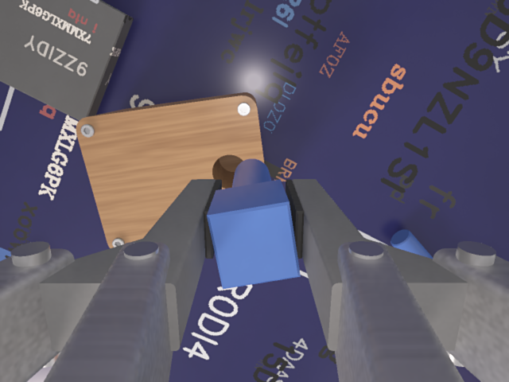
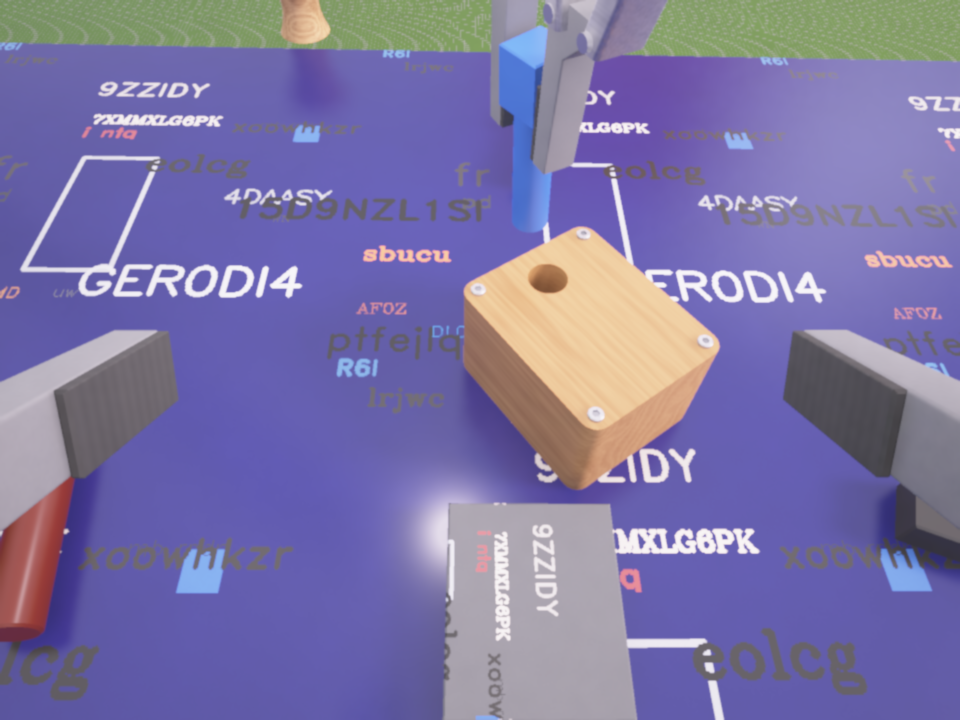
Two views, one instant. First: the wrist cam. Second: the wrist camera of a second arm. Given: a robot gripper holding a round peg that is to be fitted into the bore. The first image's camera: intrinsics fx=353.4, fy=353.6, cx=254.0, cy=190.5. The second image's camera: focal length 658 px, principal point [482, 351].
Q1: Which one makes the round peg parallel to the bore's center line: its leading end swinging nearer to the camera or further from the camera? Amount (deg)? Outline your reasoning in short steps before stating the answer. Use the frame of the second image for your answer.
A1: If it were straight, the round peg would be seen about 48° from end-on
It's seen about 47° from end-on
Its rear end leans 48 - 47 = 1° nearer to the camera, so its leading end points further from the camera
Answer: 1 deg nearer
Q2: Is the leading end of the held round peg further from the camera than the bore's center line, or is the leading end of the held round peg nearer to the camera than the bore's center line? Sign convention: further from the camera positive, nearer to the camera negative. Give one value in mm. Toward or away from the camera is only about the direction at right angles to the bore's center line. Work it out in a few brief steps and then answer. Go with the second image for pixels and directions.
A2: The second image: leading end at [529, 221], bore at [547, 278]
The first image: leading end at [252, 175], bore at [229, 172]
Let g be the gap along the axis, d the offset away from the second image's camera, and s the offset to the right in the second image
s ≈ -9.5 mm
In the second image it looks 19.3 mm out along the axis: 0.68 g + 0.73 d + 0.02 s = 19.3
In the first image it looks 8.2 mm across the axis (right is positive): 0.93 d - 0.36 s = 8.2
Solving: g = 23.1 mm, d = 5.1 mm
Answer: 5.1
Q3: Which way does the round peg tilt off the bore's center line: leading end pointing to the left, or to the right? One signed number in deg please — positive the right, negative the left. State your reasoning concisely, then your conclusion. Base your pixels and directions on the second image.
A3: Leading end at [529, 221]
50 mm back along its center line: [535, 97]
If it were straight, that would be at [543, 96]
The difference has a component of 7.7 px to the left
At about 3.34 px/mm, that's 7.7 / 3.34 = 2.3 mm
Its rear end leans asin(2.3 / 50) = 3° that way, so its leading end points to the right
Answer: 3
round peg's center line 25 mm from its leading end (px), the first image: [252, 192]
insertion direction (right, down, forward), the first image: [0.00, -0.30, 0.96]
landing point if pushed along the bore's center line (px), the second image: [524, 265]
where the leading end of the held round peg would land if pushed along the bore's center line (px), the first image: [252, 161]
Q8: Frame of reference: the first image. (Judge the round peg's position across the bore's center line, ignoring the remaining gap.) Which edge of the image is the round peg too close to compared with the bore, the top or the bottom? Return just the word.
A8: top
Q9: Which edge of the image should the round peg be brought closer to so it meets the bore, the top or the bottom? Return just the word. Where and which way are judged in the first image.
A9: bottom
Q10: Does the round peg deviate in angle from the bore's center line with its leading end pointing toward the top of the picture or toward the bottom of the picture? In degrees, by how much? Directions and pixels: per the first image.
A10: 3 deg down
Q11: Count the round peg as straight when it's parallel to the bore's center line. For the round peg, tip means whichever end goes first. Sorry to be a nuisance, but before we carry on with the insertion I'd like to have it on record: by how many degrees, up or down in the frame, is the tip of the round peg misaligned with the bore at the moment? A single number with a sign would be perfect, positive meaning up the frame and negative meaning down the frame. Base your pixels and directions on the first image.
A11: -3°
